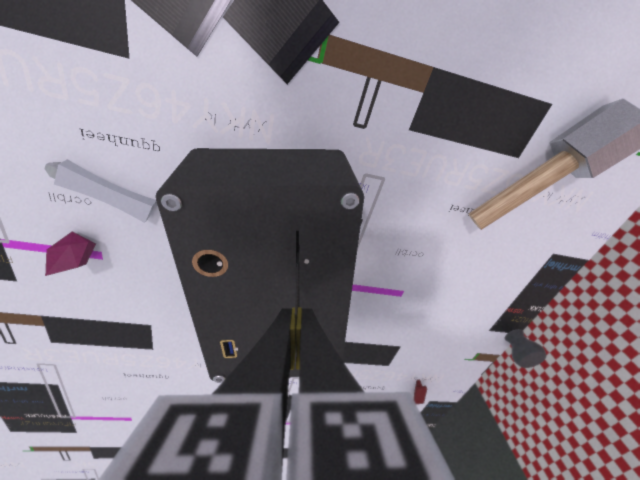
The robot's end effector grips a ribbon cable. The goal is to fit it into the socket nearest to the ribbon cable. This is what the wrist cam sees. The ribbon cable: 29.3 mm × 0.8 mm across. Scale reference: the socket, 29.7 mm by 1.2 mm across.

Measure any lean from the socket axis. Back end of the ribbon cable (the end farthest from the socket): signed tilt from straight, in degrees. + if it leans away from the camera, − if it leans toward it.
3°

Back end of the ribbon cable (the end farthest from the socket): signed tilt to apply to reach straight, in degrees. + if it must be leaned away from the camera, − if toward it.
-3°

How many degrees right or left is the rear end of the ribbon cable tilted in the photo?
3° left.

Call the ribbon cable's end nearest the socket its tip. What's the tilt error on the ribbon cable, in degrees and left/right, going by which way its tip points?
3° right

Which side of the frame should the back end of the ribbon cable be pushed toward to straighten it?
Right
